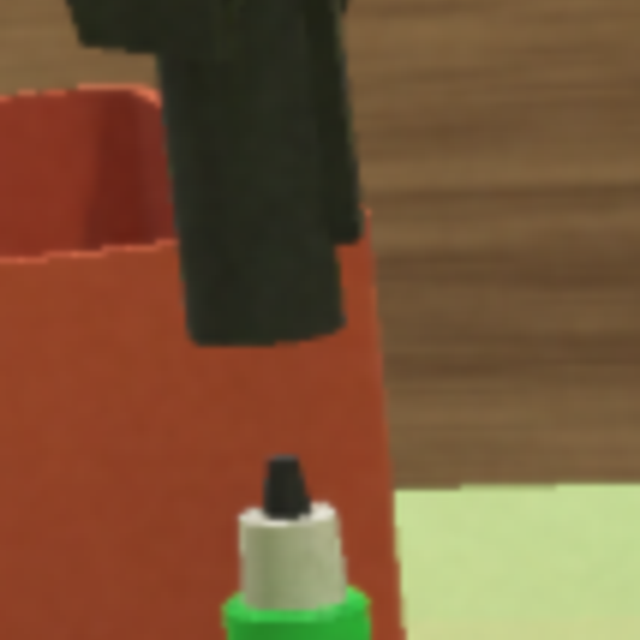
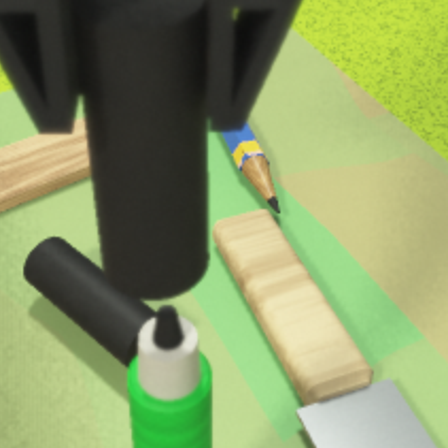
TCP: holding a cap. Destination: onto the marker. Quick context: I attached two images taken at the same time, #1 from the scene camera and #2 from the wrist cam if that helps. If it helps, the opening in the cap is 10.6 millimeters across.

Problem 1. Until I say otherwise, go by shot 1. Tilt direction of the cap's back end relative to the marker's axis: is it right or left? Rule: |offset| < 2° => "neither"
neither

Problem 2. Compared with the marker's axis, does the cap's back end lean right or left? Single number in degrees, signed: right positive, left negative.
-1.3

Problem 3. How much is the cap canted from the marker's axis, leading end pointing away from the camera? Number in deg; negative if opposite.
-1.5

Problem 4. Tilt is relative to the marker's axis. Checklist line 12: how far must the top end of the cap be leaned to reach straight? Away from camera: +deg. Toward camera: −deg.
-1.5°

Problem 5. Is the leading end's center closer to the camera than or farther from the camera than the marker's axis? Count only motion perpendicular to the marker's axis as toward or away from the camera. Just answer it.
farther

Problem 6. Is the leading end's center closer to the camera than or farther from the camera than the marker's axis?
farther
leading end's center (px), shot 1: [267, 334]
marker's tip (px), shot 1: [282, 458]
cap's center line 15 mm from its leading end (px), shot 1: [247, 165]
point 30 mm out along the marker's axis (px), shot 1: [252, 120]
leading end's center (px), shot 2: [155, 260]
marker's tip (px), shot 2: [167, 312]
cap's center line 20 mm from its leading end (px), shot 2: [147, 136]
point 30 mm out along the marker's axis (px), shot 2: [159, 131]
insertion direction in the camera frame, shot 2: [0.01, 0.82, 0.58]
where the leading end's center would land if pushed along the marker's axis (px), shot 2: [158, 319]
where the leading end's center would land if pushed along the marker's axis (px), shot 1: [278, 455]

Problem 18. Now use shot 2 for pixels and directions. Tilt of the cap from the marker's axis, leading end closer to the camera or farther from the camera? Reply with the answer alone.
farther
